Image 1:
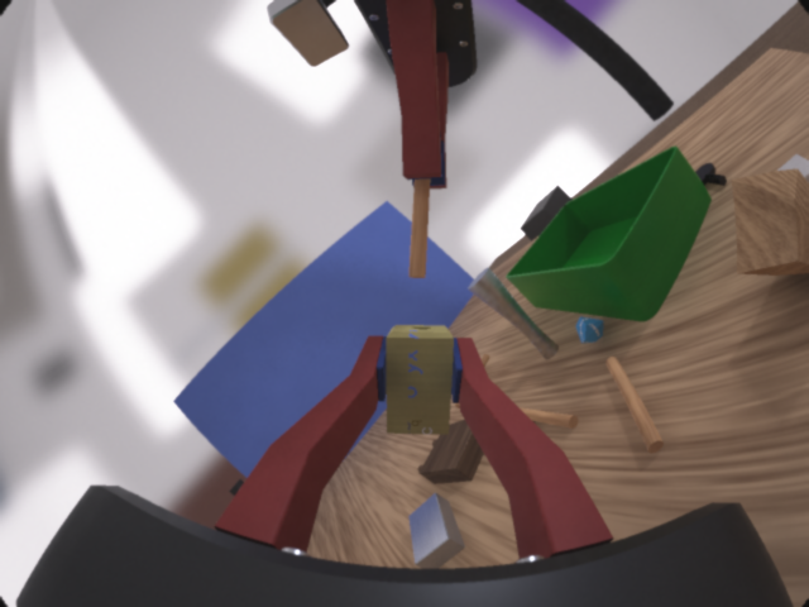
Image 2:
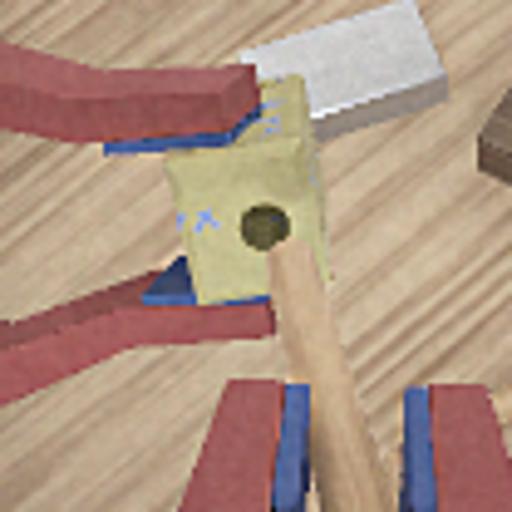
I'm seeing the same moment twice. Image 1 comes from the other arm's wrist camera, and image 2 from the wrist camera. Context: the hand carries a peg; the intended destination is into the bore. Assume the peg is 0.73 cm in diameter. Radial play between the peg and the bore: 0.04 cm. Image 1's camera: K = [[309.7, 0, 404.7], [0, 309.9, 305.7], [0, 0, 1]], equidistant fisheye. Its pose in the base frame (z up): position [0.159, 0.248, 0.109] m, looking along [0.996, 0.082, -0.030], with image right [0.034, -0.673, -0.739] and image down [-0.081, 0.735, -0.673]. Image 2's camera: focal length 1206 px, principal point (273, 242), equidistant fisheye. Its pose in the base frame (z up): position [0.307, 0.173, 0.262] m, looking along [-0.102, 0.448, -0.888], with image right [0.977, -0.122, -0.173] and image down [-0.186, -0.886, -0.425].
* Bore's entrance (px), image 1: (422, 327)
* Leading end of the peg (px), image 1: (417, 277)
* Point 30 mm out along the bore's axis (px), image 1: (423, 255)
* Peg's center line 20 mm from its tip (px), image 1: (419, 232)
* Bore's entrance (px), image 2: (265, 229)
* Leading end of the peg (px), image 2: (290, 262)
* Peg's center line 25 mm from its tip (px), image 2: (313, 346)
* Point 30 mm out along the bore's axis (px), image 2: (258, 311)
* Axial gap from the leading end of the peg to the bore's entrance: 21 mm
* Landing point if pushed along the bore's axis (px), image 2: (291, 209)
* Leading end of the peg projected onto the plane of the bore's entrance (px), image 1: (416, 325)

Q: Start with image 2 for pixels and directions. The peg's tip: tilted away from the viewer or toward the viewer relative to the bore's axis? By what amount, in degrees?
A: 1° toward

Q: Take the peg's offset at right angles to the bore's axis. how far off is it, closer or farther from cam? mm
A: closer, 4 mm

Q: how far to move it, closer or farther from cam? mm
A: farther, 4 mm

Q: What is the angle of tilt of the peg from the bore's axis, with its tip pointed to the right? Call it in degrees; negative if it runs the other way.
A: -7

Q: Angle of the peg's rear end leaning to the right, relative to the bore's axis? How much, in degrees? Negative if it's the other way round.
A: 7
